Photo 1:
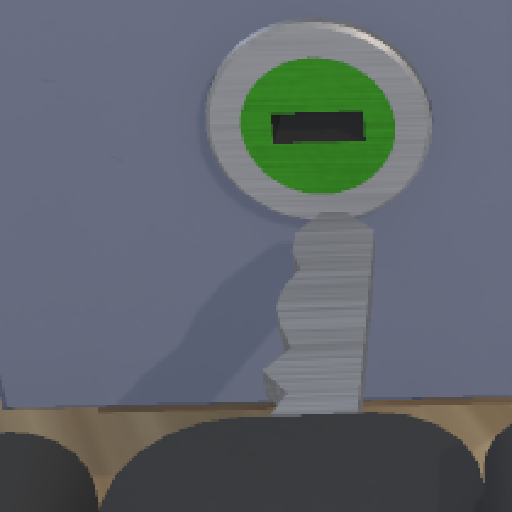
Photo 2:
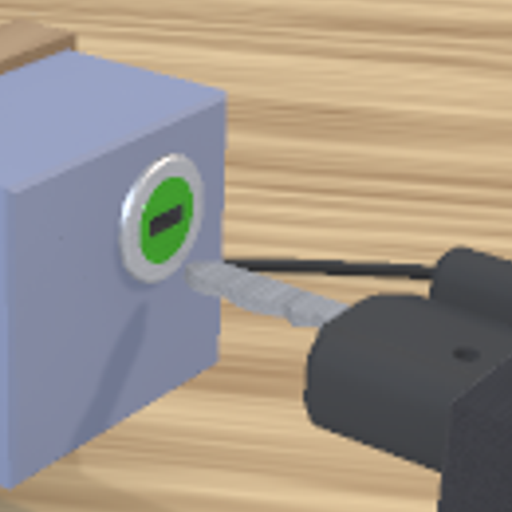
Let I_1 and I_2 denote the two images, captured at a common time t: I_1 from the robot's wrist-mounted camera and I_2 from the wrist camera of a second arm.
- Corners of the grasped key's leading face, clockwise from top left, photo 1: (320, 212), (345, 211), (347, 234), (322, 235)
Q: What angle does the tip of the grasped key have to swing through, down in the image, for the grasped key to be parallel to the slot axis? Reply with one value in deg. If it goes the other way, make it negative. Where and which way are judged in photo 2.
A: 1
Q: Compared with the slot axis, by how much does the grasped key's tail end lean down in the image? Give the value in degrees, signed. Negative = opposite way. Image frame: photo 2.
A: 1
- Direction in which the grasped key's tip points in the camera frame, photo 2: [-0.81, -0.26, 0.52]
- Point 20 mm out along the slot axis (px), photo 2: (279, 255)
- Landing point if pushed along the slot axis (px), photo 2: (170, 264)
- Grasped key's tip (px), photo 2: (188, 270)
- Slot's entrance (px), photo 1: (317, 127)
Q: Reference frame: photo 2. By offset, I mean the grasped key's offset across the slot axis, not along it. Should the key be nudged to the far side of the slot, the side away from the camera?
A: No
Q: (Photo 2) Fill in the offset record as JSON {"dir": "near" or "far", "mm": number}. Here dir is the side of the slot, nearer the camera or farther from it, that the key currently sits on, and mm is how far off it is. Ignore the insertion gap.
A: {"dir": "far", "mm": 5}
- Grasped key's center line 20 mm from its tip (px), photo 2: (303, 309)
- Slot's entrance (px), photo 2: (166, 220)
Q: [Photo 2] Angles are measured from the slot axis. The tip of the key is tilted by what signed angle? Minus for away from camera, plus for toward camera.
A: +2°
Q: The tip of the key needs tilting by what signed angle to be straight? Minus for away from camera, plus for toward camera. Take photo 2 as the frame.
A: -2°
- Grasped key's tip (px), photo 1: (334, 223)
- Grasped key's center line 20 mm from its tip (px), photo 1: (313, 374)
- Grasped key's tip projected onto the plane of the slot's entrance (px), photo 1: (337, 203)
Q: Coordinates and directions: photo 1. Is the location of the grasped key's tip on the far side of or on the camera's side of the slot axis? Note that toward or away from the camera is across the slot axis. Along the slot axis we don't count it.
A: Far side
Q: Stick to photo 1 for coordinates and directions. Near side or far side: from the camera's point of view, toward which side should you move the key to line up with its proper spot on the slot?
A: Near side
